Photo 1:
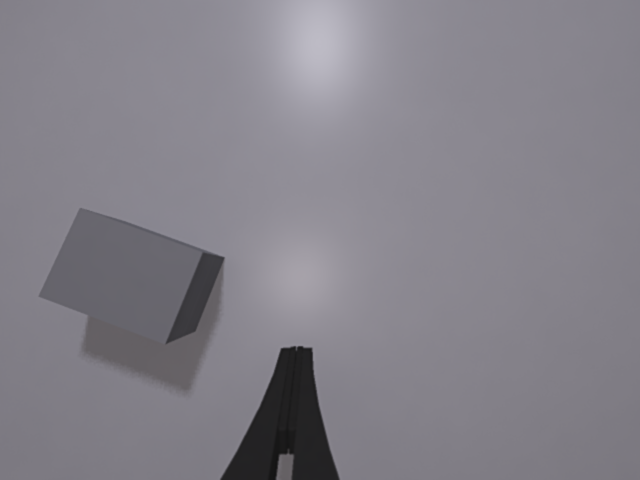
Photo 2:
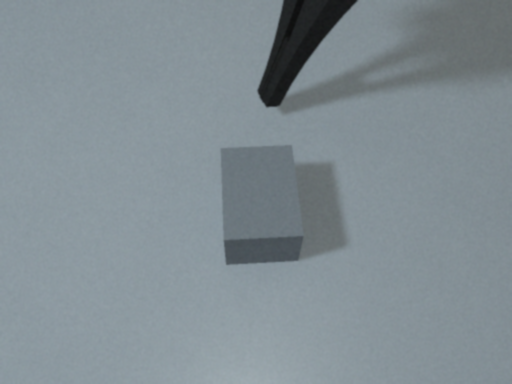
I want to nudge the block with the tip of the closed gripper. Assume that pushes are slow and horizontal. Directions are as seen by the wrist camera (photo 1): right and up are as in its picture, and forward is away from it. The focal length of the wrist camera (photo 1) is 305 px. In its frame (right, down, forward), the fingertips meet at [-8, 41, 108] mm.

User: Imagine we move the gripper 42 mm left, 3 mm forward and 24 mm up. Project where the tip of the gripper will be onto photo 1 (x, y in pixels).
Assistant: [182, 287]

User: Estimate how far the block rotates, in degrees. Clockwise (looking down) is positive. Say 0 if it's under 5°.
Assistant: 0

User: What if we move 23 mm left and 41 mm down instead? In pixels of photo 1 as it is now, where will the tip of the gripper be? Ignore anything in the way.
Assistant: [231, 472]

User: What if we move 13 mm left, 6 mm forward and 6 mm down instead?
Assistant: [264, 367]

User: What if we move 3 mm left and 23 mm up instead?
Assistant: [288, 290]
